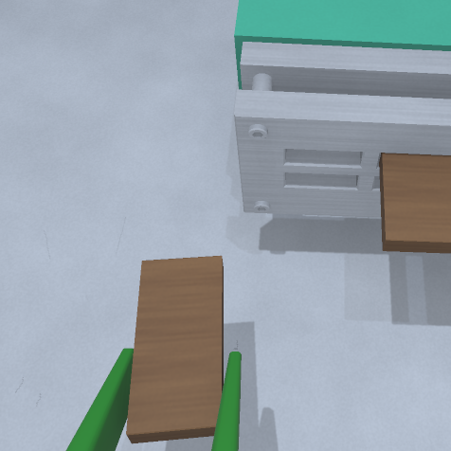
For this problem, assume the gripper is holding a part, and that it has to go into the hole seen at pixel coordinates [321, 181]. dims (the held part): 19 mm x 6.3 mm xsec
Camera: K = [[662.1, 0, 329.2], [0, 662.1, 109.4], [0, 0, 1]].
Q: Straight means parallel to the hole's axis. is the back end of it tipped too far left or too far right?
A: right
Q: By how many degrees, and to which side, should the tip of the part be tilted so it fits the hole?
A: 6° to the right
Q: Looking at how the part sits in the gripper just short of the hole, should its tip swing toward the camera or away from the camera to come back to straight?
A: Its tip should swing 5° toward the camera.
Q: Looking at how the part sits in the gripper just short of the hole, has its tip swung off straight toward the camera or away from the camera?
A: Its tip has swung 5° away from the camera.
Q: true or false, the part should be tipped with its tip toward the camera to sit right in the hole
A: true
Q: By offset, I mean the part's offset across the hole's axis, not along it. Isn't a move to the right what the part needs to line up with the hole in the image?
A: Yes
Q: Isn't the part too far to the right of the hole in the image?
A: No
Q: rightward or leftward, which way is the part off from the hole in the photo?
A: leftward
